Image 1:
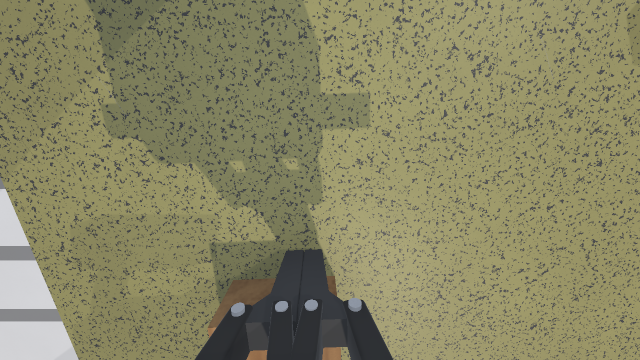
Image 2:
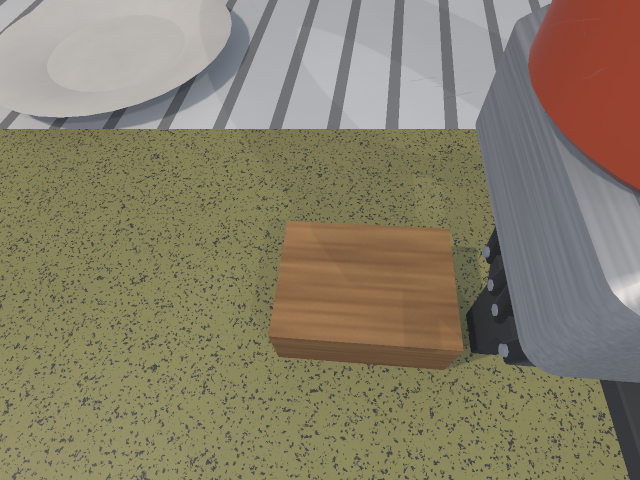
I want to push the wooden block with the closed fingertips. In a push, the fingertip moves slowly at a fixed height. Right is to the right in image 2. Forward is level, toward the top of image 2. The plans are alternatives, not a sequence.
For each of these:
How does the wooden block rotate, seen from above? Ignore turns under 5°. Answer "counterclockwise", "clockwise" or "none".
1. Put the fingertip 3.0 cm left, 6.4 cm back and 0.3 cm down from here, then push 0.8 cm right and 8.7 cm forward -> counterclockwise
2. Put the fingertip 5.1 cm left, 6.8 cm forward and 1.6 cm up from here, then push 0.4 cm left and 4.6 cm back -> none
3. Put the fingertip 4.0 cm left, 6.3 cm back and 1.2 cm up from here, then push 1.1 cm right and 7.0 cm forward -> counterclockwise
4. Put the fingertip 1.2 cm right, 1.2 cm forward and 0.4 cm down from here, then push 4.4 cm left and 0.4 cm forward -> none
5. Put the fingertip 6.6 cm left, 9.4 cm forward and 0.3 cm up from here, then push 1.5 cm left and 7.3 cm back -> counterclockwise
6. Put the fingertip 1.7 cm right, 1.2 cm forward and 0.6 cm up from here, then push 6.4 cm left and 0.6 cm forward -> none
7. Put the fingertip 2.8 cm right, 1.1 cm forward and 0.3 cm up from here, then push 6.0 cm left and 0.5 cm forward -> none
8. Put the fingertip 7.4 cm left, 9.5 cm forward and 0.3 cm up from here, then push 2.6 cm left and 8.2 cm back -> counterclockwise
